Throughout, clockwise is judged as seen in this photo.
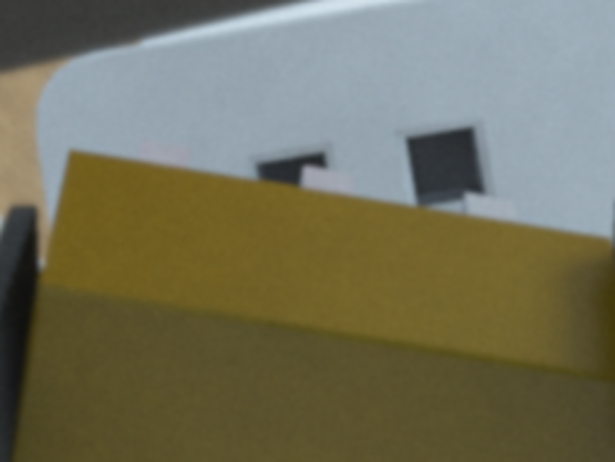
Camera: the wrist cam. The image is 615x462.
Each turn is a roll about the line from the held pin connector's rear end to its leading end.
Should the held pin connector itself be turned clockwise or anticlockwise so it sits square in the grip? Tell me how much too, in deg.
12° anticlockwise
